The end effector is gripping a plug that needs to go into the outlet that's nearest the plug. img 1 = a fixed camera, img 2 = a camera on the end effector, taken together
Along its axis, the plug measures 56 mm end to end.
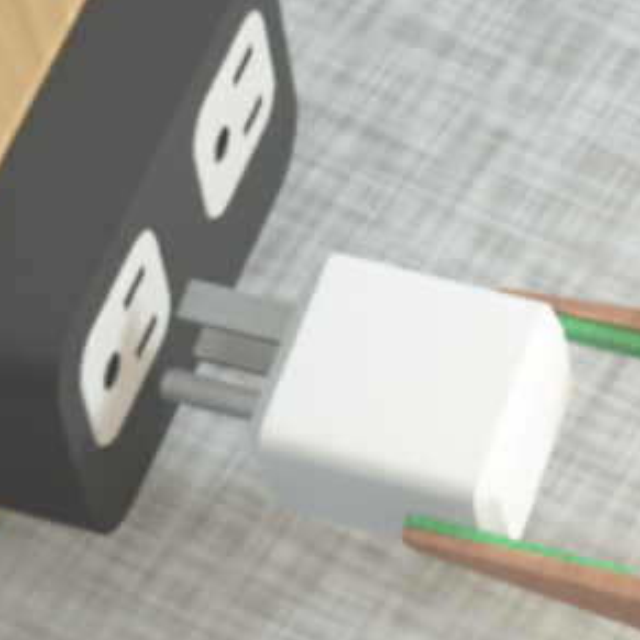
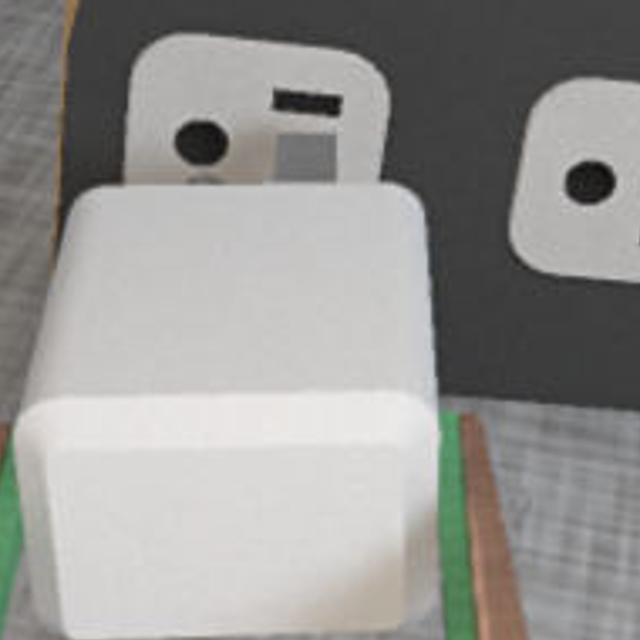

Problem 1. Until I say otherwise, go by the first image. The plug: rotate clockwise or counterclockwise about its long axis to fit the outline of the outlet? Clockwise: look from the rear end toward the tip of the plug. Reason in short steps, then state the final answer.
Across its tip, its midline runs from [159, 396] to [198, 301]
Matched to the outlet, that would run from [157, 392] to [199, 305]
So it's rolled about 8° counterclockwise
=> Clockwise
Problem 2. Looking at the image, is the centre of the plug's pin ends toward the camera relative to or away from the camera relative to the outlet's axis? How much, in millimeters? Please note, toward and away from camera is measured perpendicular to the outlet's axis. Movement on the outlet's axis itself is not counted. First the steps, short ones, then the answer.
The first image: tip at [178, 348], outlet at [127, 339]
The second image: tip at [260, 189], outlet at [254, 148]
Let g be the gap along the axis, d the offset away from the first image's camera, and s the offset downward in the first image
s ≈ -0.6 mm
In the first image it looks 7.7 mm out along the axis: 0.94 g + 0.33 d = 7.7
In the second image it looks 4.3 mm out along the axis: 0.49 g + 0.75 d + 0.43 s = 4.3
Solving: g = 7.9 mm, d = 0.9 mm
=> Away, 0.9 mm
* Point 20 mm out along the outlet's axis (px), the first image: [253, 371]
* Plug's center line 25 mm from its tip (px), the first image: [336, 388]
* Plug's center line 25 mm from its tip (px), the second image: [249, 323]
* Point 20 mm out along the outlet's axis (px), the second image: [245, 245]
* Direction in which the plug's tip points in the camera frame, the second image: [-0.07, -0.48, 0.87]
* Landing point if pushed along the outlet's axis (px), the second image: [263, 153]
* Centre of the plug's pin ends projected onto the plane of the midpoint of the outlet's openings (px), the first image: [130, 336]
